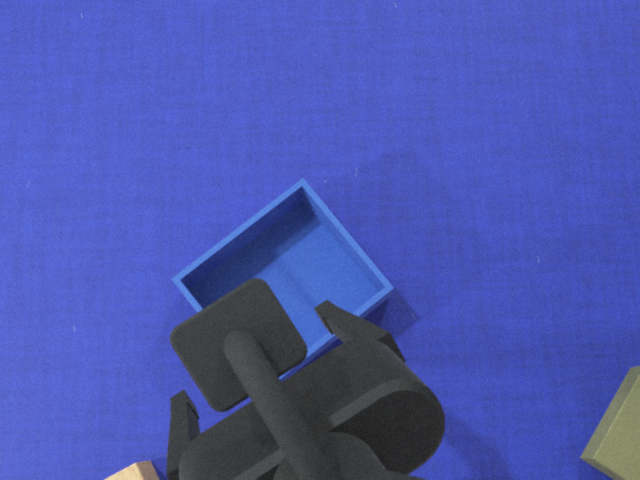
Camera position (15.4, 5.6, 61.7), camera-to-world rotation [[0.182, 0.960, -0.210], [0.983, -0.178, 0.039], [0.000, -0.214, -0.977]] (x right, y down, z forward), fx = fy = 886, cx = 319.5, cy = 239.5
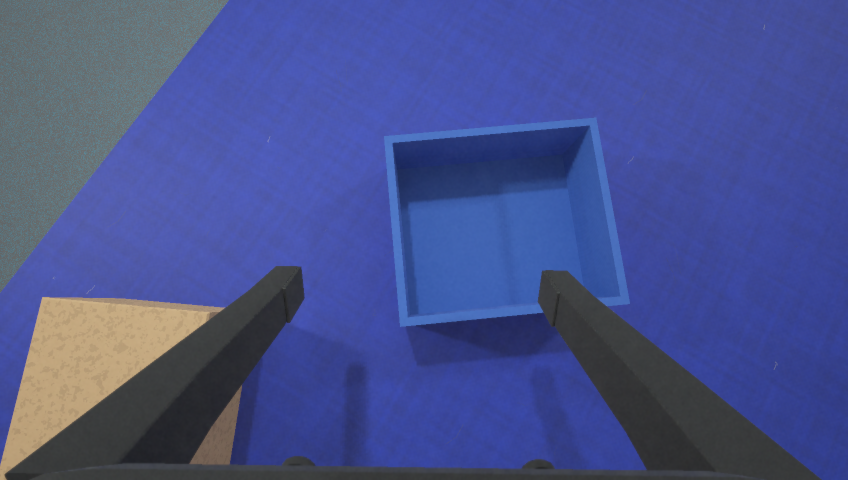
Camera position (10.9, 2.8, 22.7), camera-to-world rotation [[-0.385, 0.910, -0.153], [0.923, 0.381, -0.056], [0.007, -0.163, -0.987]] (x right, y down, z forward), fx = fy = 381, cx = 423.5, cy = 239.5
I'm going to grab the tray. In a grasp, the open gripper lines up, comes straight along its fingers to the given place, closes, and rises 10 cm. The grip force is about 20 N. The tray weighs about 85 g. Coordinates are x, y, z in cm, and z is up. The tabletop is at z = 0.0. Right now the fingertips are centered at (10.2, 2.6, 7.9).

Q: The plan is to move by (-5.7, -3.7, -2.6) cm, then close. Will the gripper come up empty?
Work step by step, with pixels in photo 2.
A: Open fingertips: (302, 146) and (491, 149)
Their height above the table: 5.3 cm
Way in: clear.
Between the pads: nothing. They close 0.9 cm short of it.
Answer: Yes

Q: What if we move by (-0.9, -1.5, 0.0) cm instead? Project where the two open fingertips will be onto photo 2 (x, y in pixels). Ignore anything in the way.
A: (277, 246) and (510, 249)

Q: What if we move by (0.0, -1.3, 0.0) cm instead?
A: (272, 270) and (507, 274)
